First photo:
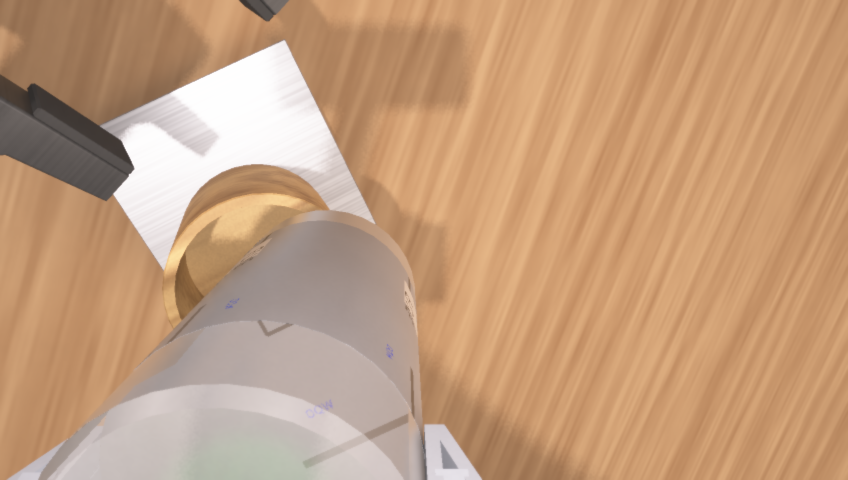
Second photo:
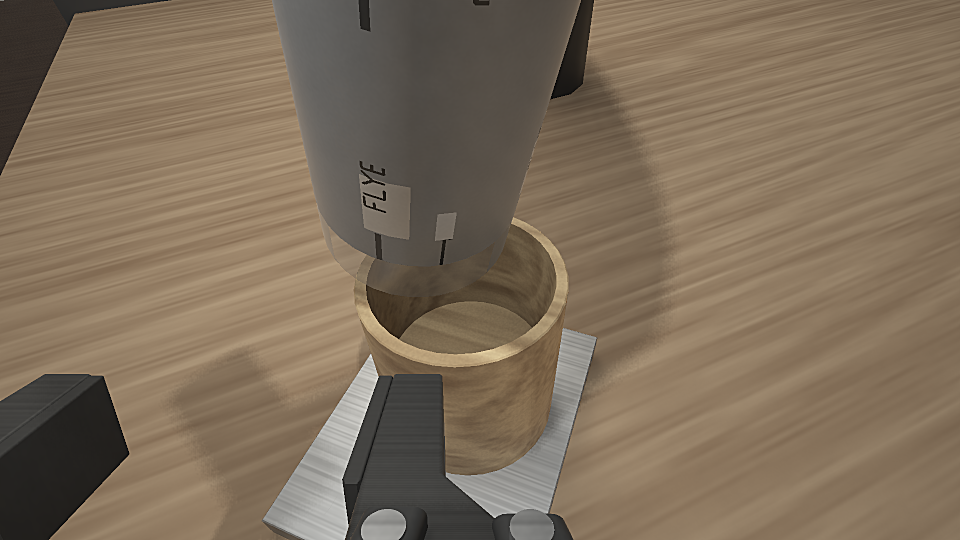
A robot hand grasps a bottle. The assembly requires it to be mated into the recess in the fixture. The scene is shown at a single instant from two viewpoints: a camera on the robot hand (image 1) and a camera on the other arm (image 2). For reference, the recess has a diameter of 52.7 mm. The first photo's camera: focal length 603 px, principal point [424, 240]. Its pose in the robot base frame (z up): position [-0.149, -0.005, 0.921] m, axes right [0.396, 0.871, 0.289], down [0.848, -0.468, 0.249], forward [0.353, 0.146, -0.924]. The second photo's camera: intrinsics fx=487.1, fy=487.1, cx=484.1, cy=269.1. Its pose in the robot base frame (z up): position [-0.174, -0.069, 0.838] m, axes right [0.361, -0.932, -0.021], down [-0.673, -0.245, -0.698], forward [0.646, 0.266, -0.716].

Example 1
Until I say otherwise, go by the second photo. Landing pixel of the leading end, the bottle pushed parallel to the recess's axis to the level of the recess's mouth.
[420, 244]
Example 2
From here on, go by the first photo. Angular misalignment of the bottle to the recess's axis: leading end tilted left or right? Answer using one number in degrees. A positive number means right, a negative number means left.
14
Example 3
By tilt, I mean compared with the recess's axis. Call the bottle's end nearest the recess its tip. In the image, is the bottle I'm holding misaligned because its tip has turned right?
Yes
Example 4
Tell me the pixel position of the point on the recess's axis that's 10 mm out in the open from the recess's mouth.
[268, 299]
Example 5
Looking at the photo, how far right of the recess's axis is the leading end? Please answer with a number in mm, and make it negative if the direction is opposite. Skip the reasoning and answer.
18
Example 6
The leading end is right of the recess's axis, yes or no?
yes
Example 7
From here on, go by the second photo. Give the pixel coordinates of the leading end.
[417, 221]
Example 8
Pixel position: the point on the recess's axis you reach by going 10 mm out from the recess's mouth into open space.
[459, 249]
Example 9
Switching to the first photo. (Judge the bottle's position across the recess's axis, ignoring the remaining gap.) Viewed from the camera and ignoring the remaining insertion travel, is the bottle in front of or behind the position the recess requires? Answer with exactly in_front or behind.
behind
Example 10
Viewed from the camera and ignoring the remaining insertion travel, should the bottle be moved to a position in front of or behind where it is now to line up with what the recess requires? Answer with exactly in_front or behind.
in_front
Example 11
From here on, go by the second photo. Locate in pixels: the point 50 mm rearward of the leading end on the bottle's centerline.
[425, 66]
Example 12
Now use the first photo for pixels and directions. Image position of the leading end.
[329, 292]
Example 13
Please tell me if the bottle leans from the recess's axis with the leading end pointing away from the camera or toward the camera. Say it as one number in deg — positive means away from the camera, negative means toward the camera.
4
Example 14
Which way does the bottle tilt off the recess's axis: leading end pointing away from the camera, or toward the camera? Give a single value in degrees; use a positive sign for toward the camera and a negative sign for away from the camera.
-4
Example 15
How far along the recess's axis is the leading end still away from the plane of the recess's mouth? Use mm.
9 mm
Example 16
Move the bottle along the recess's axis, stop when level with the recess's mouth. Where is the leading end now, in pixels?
[325, 283]
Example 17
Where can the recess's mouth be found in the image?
[266, 288]
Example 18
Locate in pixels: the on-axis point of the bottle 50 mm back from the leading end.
[302, 365]
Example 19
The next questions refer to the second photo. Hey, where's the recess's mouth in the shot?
[461, 275]
